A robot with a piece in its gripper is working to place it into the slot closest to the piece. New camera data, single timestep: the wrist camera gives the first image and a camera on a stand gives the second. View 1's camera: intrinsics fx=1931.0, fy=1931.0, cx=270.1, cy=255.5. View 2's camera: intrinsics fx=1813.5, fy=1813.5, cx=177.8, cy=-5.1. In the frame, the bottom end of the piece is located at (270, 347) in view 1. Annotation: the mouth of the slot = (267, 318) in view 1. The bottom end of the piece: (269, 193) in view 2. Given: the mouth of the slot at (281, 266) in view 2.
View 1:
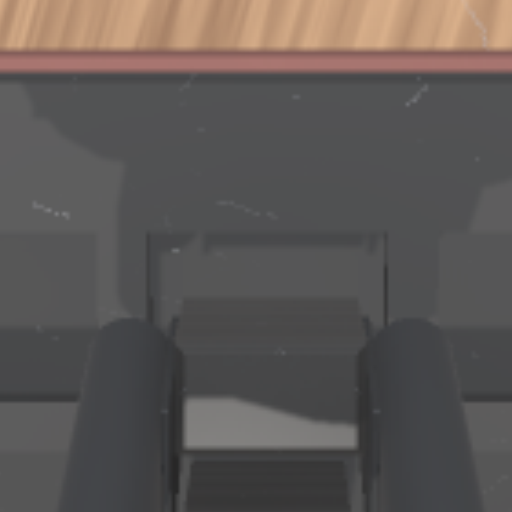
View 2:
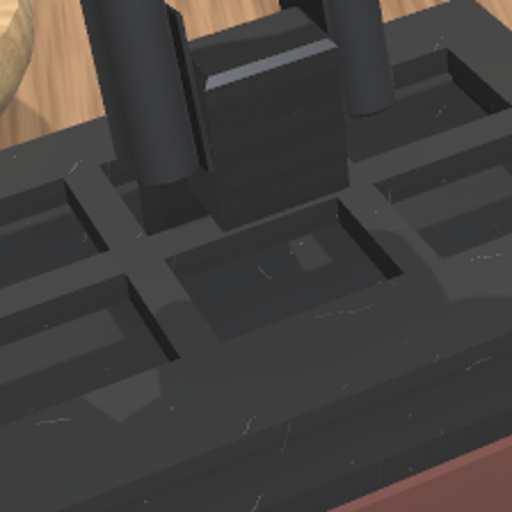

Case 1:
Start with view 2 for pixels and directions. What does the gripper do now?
It's lined up and straight, so slide it straight in.

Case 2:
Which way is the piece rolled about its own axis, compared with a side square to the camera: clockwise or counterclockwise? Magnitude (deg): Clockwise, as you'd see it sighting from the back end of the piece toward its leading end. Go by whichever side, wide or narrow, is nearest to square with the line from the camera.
counterclockwise, 22°
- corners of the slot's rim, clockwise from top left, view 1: (147, 232), (387, 232), (386, 403), (149, 403)
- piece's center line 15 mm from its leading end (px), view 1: (270, 386)
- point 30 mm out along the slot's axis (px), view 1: (267, 392)
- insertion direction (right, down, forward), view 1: [0.00, -0.16, 0.99]
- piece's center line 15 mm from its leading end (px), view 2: (257, 81)
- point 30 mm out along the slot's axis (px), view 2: (257, 45)
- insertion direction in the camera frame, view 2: [0.11, 0.85, 0.51]
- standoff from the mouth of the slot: 10.1 mm
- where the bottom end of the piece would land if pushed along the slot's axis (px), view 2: (277, 263)
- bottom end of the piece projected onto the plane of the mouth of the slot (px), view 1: (270, 325)
